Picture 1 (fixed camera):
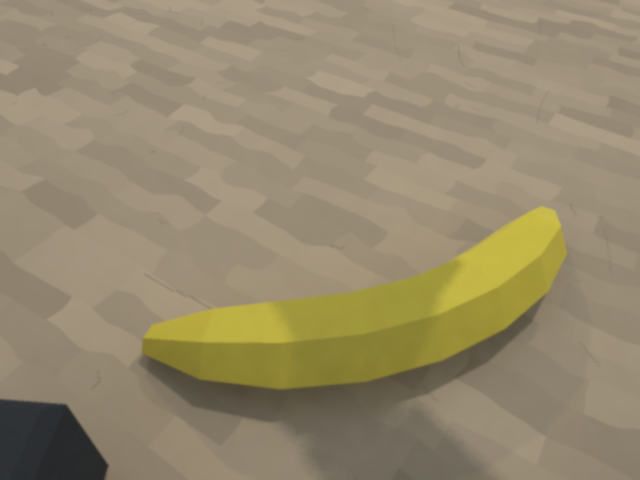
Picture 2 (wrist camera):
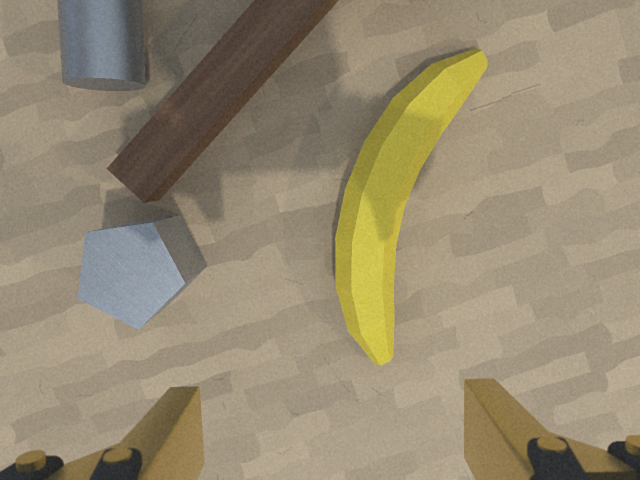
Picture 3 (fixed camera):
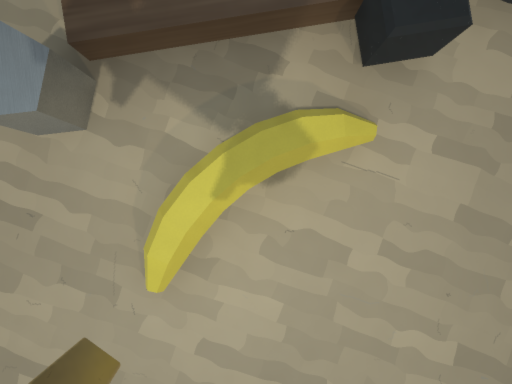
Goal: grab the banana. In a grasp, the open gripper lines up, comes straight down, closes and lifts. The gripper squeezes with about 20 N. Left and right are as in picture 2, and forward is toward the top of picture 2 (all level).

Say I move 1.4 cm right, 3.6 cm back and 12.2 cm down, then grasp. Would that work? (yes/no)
no
